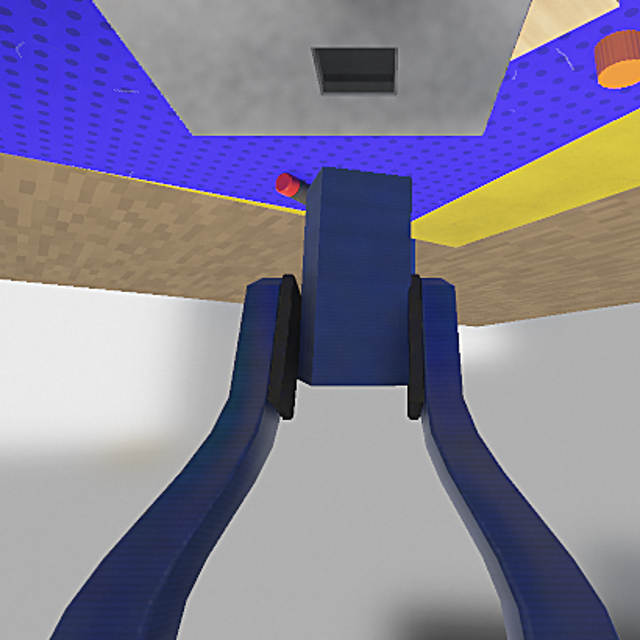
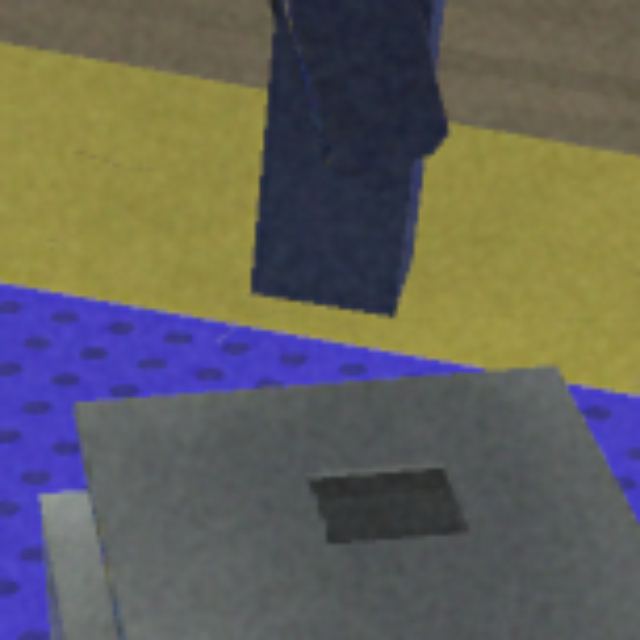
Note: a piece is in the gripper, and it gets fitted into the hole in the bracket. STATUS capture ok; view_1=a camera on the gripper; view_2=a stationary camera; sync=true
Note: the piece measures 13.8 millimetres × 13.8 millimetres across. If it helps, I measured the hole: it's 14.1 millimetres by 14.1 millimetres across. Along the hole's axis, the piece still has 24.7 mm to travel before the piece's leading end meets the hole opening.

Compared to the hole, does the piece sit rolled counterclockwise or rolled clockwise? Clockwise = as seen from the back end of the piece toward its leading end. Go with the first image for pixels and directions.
Clockwise
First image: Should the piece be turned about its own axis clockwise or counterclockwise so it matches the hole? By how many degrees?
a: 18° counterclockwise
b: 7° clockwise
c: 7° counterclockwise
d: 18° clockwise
a
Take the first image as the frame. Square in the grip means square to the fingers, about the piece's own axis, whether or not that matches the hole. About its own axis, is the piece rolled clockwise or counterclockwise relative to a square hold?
Clockwise
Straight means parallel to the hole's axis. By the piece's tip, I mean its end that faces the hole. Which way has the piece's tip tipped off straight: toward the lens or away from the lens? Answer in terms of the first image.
Toward the lens, by 6°.
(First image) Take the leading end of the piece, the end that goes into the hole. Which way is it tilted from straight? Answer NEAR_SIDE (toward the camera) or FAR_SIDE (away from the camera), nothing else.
NEAR_SIDE
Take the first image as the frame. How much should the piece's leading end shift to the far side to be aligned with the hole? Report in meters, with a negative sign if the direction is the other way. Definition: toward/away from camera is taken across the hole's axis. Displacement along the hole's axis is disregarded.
0.0056
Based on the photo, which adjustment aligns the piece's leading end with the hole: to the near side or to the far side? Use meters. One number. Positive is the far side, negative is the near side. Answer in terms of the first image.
0.0056
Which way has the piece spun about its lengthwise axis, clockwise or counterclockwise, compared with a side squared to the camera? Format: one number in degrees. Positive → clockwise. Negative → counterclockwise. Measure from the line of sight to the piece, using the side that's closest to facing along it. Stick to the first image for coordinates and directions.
14
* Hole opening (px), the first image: [357, 73]
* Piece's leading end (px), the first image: [356, 184]
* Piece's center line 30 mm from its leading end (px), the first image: [350, 377]
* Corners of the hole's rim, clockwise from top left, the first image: [313, 49], [395, 49], [394, 94], [323, 94]
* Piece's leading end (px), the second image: [332, 275]
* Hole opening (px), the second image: [389, 501]
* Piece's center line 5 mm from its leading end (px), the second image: [338, 227]
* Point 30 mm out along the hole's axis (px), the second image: [392, 222]
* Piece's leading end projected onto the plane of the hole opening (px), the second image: [333, 503]
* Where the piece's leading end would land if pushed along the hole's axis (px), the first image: [358, 54]
